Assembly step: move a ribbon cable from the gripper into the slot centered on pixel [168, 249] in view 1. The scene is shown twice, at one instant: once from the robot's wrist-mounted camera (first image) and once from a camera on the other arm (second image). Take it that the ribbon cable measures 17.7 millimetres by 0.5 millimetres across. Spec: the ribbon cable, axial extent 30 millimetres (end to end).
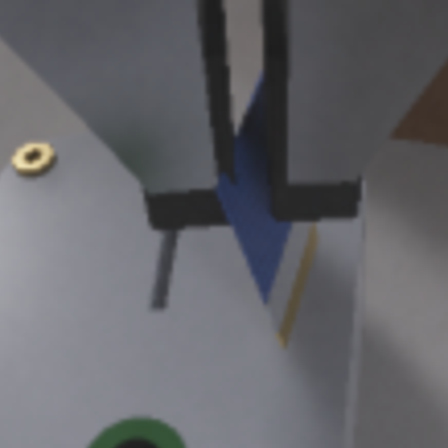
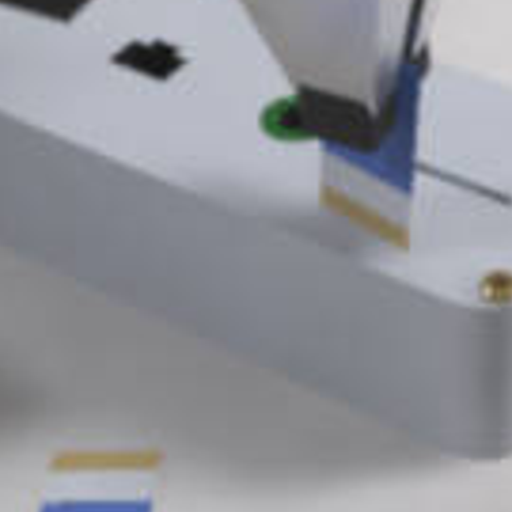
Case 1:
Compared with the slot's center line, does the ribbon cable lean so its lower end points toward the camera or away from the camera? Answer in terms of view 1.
Toward
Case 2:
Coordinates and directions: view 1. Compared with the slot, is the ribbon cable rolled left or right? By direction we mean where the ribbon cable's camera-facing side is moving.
Left
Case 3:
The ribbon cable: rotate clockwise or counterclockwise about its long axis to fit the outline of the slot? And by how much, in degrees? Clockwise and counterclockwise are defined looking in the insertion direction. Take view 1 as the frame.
Counterclockwise, 8.1°
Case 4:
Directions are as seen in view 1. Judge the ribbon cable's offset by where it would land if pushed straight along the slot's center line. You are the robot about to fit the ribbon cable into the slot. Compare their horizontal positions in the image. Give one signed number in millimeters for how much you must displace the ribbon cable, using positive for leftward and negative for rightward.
+15 mm
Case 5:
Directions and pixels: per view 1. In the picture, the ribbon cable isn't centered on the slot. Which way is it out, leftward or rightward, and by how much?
Rightward, 15 mm
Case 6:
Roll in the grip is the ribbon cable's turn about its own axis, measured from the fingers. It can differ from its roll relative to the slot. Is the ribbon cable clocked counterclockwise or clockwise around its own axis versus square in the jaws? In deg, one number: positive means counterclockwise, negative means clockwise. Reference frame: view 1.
-16.5
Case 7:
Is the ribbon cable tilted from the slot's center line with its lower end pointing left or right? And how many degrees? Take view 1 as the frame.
Right, 7.7°
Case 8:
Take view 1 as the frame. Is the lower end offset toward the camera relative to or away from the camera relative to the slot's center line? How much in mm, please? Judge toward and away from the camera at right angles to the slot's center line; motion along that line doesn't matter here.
Toward, 11 mm
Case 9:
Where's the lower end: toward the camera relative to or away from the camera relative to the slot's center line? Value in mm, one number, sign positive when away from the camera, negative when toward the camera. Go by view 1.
-11
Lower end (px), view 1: [301, 292]
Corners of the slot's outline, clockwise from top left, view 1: [171, 195], [184, 195], [164, 308], [150, 308]
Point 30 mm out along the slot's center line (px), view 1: [121, 91]
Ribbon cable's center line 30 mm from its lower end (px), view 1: [242, 127]
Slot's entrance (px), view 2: [459, 181]
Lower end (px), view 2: [364, 226]
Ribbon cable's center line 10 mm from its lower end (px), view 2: [366, 171]
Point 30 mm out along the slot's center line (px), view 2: [458, 19]
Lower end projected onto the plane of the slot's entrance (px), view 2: [364, 229]
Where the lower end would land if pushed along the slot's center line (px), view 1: [301, 294]
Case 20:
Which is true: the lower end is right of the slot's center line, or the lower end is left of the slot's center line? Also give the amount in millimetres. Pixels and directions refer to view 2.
Left, 15 mm
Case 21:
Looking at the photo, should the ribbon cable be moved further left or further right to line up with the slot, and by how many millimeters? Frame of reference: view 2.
Further right, 15 mm
